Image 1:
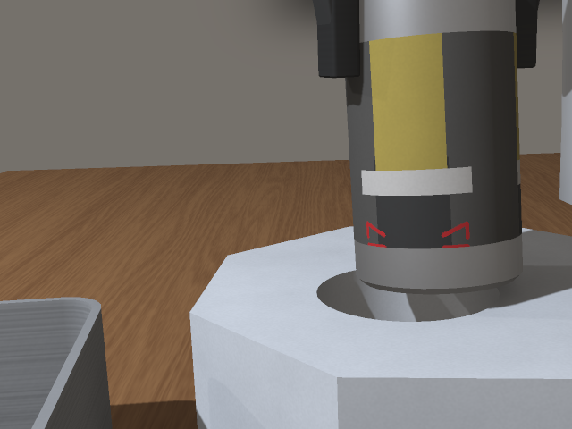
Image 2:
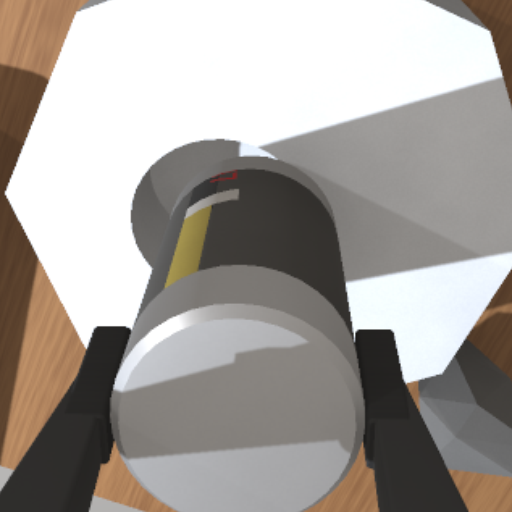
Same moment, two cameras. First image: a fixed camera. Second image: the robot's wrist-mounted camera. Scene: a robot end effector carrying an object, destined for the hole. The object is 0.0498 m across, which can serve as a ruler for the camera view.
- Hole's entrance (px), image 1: [406, 290]
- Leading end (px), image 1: [438, 276]
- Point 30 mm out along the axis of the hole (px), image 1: [405, 193]
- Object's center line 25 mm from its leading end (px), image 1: [434, 195]
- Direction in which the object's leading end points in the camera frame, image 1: [0.07, 0.99, 0.12]
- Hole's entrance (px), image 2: [220, 221]
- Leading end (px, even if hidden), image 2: [252, 232]
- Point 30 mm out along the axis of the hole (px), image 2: [211, 277]
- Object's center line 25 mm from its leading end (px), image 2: [249, 271]
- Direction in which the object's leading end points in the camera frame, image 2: [0.03, -0.24, 0.97]
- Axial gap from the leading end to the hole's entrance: 3 mm
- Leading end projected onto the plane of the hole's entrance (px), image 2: [253, 226]
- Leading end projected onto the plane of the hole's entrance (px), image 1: [438, 287]
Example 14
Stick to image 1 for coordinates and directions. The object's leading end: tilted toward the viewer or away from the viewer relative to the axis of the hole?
Toward
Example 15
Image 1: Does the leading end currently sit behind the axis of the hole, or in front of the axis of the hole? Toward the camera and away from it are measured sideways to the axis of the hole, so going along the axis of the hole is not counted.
Behind
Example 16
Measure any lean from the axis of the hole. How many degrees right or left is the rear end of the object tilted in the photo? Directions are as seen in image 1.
2° left.
